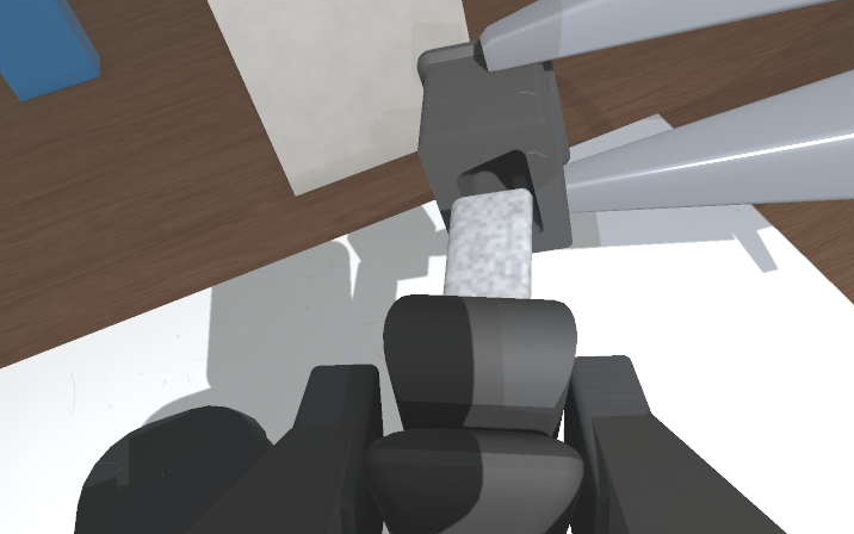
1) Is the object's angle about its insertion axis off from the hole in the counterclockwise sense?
No.
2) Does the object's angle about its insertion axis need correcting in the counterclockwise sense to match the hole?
Yes.
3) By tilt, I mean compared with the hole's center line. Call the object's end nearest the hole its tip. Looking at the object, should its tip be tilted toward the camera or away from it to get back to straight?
away
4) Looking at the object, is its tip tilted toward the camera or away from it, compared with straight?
toward
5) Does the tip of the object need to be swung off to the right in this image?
No.
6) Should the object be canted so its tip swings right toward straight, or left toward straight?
Left
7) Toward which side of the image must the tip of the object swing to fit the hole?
Left
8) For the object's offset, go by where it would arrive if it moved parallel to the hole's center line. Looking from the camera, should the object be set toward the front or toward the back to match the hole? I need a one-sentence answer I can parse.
It should be set toward the back.
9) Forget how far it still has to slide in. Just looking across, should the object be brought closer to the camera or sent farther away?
farther away
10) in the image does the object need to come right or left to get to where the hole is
right
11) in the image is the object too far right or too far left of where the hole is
too far left
